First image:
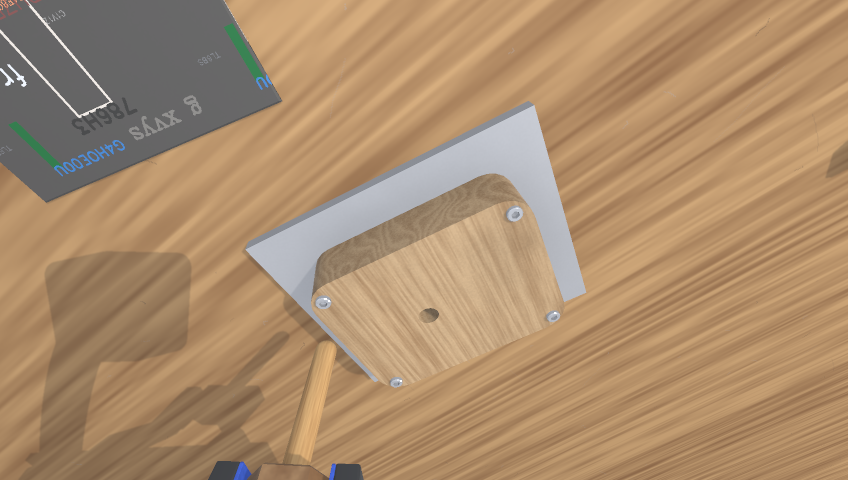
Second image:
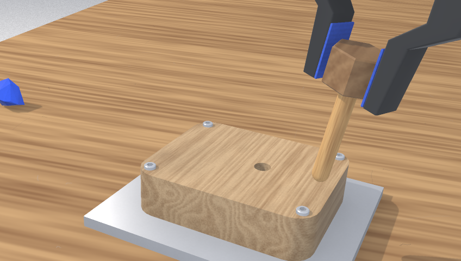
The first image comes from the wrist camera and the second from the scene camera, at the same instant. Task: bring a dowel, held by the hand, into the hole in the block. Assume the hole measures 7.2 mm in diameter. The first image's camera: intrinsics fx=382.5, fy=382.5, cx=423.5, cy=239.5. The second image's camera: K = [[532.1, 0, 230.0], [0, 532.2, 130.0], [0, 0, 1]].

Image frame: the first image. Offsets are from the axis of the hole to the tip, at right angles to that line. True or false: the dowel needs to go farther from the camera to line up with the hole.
True

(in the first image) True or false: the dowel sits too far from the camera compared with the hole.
False

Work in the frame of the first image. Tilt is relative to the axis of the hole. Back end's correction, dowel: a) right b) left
a

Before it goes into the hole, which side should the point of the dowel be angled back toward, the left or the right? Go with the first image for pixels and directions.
It should be angled back toward the left.

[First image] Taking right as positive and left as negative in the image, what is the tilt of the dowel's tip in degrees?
9°

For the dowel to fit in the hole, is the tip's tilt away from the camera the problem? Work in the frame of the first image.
No

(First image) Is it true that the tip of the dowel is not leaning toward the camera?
No

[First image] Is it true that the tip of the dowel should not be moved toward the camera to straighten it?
Yes

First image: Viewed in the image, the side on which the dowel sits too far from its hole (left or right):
Left

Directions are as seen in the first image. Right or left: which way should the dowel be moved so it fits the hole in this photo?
right
